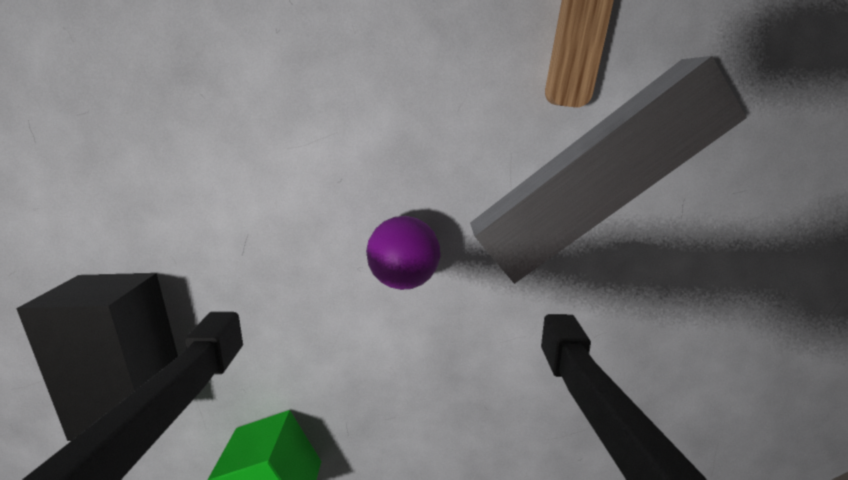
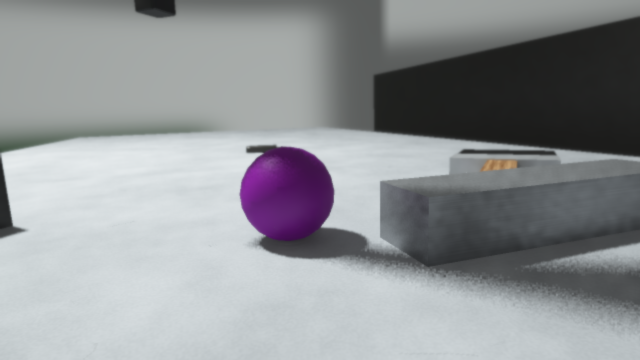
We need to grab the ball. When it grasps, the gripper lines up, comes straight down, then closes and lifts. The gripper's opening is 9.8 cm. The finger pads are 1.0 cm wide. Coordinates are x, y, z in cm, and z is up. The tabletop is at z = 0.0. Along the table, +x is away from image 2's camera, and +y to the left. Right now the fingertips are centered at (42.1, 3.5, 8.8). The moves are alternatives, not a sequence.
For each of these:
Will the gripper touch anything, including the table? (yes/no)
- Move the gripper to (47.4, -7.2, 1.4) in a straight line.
yes
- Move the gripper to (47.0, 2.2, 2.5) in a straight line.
no
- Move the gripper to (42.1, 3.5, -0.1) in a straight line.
yes
